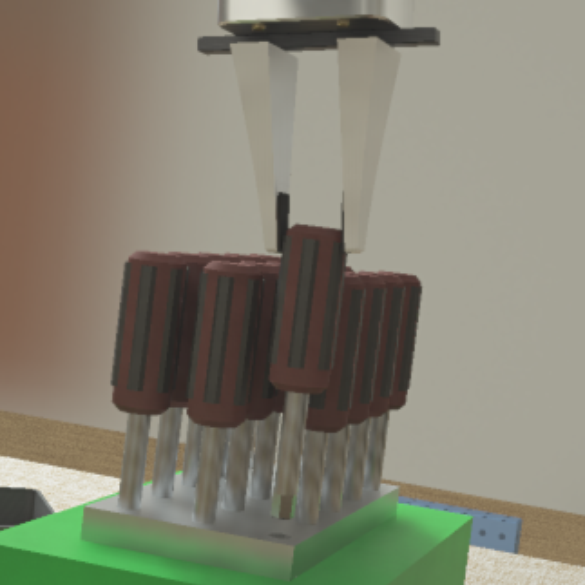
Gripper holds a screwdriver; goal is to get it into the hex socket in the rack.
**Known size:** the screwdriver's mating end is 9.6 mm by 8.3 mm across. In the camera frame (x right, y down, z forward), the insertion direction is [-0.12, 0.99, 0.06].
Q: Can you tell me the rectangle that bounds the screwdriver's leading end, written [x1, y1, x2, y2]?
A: [272, 515, 291, 519]
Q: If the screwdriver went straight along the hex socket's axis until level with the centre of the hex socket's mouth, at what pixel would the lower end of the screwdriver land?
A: (279, 535)
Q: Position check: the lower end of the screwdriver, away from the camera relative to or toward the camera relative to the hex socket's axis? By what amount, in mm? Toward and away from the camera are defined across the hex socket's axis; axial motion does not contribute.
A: Unclear from this view: probably between 9.0 mm toward and 5.0 mm away. I'd look again from closer, or from another side.
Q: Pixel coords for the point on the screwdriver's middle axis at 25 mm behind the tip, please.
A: (289, 455)
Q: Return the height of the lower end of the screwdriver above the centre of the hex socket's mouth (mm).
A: 7.5
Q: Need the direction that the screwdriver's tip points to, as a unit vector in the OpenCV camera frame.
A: [-0.12, 0.99, 0.06]
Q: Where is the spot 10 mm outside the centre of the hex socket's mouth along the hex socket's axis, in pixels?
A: (283, 511)
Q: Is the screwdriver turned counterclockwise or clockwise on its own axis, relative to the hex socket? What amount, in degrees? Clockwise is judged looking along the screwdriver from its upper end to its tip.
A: Unclear from this view: somewhere between 18 degrees clockwise and 18 degrees counterclockwise. A closer look or another angle would help.
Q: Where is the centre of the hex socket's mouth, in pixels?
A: (280, 536)
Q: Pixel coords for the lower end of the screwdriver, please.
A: (282, 517)
